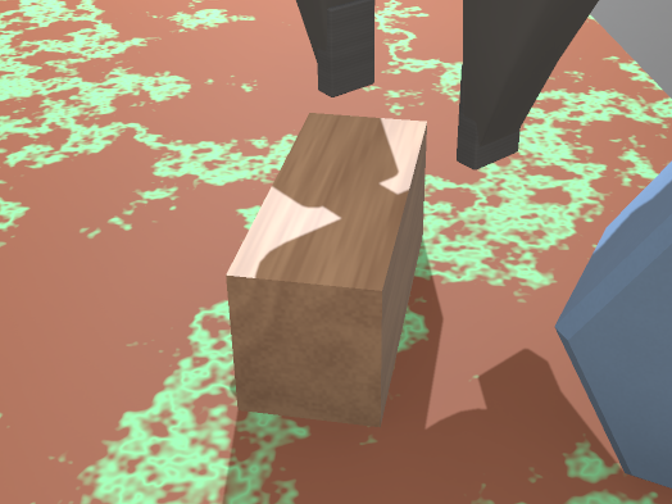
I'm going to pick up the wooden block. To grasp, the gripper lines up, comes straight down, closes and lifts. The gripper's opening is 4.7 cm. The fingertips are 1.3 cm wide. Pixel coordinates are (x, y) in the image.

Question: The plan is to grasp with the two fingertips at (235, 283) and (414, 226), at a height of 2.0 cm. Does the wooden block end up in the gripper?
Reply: No
